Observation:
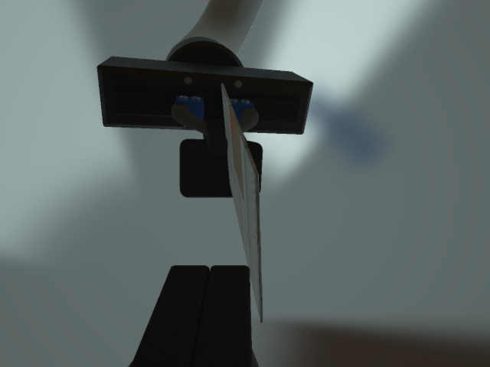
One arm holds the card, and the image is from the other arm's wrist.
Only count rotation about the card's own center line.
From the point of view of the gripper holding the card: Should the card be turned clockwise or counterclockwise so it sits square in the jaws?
counterclockwise
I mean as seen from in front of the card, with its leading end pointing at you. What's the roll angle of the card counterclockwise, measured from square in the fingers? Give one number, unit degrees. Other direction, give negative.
9
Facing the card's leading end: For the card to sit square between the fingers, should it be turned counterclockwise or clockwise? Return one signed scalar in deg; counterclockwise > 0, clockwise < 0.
-9
